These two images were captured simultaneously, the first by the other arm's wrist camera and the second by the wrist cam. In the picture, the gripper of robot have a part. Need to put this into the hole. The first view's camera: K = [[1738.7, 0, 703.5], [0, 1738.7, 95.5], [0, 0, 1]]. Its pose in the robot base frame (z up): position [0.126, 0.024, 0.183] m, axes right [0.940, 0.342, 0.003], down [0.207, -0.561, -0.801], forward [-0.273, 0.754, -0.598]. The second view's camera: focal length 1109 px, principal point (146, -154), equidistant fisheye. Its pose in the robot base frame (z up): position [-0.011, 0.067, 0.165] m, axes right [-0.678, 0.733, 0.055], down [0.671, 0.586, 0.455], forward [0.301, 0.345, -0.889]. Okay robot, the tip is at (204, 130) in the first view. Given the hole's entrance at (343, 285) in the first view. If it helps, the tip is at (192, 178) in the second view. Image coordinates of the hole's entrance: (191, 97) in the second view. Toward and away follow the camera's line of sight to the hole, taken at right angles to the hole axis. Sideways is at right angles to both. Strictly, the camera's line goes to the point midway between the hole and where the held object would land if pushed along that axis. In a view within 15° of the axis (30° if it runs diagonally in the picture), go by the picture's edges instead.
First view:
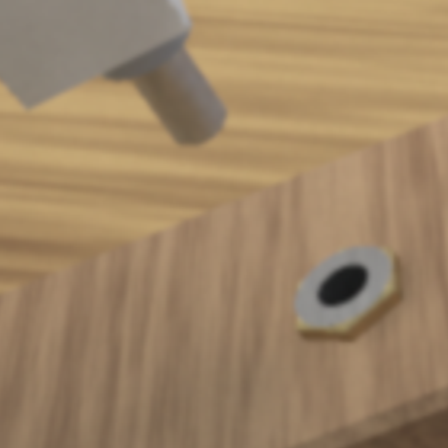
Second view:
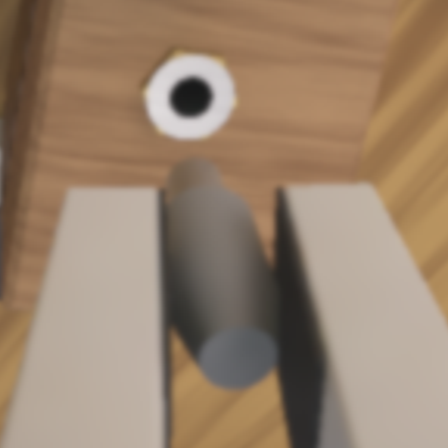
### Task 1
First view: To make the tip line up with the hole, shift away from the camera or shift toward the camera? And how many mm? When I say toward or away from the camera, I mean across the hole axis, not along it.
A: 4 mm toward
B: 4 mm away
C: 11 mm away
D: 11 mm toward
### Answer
B
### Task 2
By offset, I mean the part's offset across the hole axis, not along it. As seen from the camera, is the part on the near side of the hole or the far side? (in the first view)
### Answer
near
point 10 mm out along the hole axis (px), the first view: (297, 220)
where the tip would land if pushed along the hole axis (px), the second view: (157, 88)
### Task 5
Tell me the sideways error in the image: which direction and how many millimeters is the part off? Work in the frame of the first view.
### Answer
Left, 2 mm
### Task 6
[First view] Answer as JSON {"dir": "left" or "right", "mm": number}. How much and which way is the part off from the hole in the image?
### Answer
{"dir": "left", "mm": 2}
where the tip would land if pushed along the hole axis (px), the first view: (337, 317)
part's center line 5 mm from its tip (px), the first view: (177, 91)
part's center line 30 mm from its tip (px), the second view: (234, 344)
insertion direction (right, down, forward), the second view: [-0.12, -0.13, 0.98]
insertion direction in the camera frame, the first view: [0.33, 0.72, 0.61]
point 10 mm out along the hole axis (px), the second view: (204, 127)
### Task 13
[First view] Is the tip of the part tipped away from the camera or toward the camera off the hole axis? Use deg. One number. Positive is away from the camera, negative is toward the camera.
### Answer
3
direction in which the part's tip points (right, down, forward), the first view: [0.30, 0.70, 0.65]
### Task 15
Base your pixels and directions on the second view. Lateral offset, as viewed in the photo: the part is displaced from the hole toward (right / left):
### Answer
Left
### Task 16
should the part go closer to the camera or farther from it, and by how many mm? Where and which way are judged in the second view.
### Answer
farther from the camera, 3 mm
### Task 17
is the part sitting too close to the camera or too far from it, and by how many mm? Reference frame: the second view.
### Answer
too close to the camera, 3 mm
